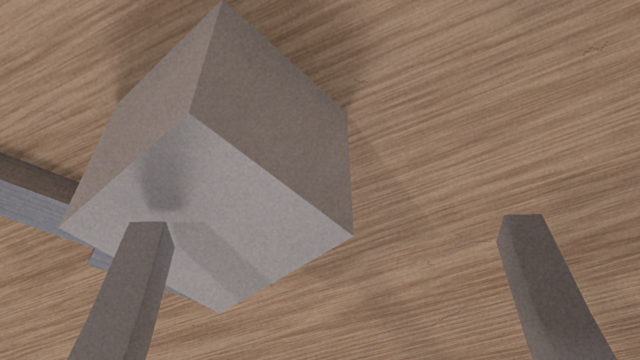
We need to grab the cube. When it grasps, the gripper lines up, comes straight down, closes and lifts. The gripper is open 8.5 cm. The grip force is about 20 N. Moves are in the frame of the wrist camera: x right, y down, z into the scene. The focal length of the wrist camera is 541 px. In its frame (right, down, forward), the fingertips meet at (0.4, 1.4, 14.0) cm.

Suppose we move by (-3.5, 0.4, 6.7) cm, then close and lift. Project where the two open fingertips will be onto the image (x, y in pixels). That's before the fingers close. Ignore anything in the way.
(127, 227) and (348, 223)

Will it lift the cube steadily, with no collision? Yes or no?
No

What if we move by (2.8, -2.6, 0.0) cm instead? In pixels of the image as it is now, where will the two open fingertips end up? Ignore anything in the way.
(279, 134) and (610, 127)

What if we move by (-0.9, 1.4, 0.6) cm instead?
(145, 284) and (459, 279)
